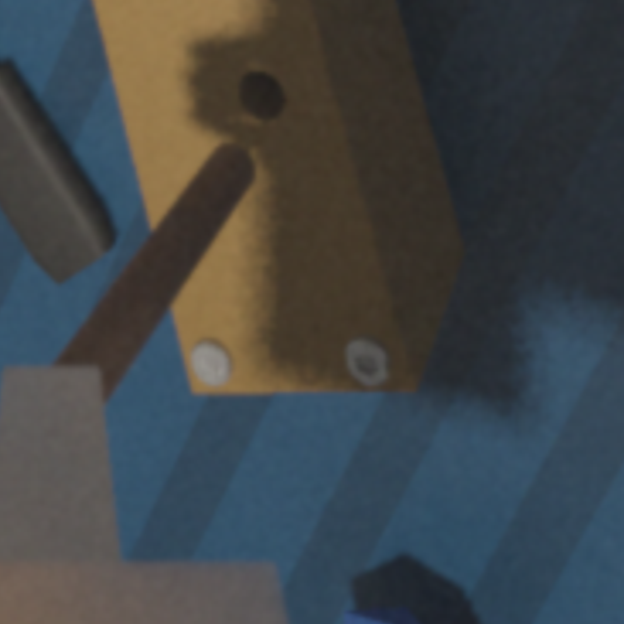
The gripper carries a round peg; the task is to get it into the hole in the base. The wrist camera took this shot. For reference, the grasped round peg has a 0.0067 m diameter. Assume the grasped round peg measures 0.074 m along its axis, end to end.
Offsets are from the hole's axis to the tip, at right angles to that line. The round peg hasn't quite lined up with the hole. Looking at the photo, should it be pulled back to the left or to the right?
It should be pulled back to the left.

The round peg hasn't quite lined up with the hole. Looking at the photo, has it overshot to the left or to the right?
It has overshot to the right.

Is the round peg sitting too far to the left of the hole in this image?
No
